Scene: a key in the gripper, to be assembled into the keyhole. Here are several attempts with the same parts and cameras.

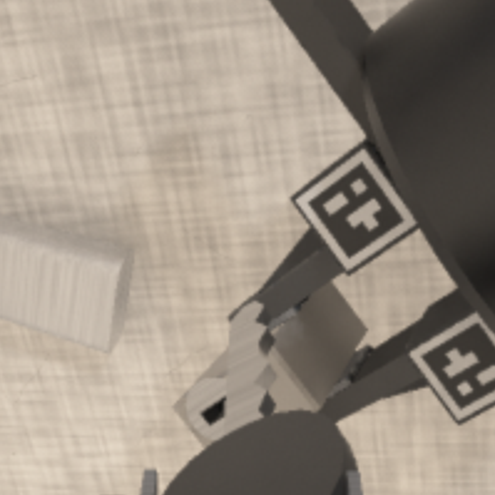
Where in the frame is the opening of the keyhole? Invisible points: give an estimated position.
(219, 410)

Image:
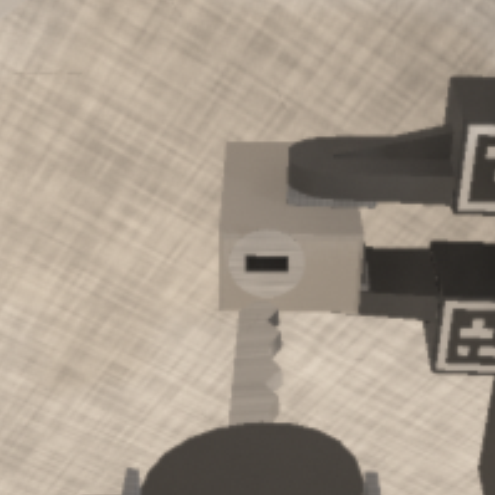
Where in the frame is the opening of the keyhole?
(267, 263)
